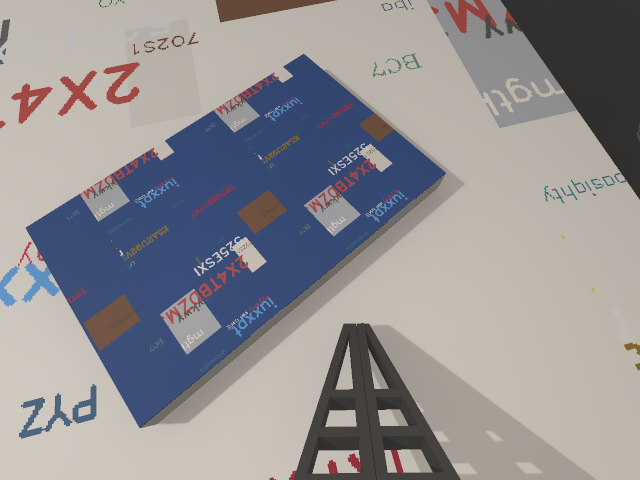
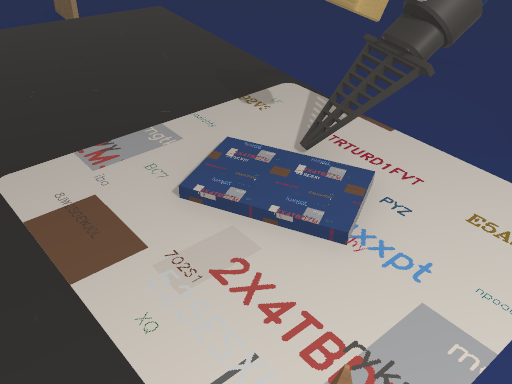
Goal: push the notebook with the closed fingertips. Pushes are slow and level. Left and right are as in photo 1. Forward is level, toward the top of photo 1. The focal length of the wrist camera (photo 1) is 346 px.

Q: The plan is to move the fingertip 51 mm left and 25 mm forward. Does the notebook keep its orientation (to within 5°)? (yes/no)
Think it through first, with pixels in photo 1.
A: The push goes from [355, 328] to [217, 262].
In photo 1, it goes mostly left.
The center of mass is at [243, 206].
The push's line passes below the center of mass.
Pushing left, below the center of mass, turns it clockwise.
Answer: no
